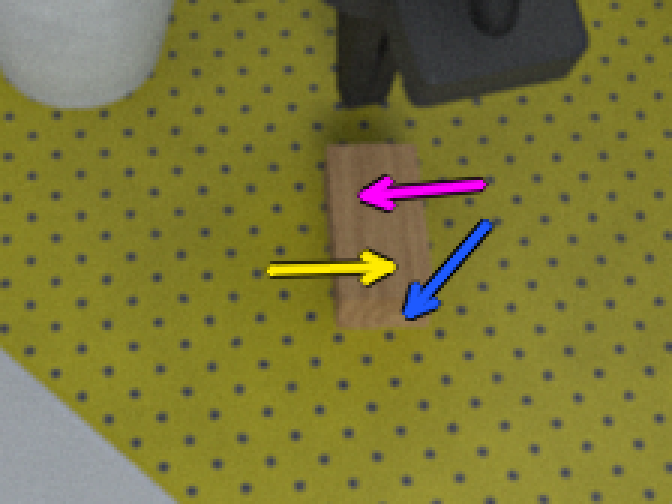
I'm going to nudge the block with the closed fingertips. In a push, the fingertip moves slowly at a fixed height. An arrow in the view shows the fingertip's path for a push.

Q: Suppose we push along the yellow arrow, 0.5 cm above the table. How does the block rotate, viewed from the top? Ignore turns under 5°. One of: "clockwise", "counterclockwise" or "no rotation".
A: counterclockwise
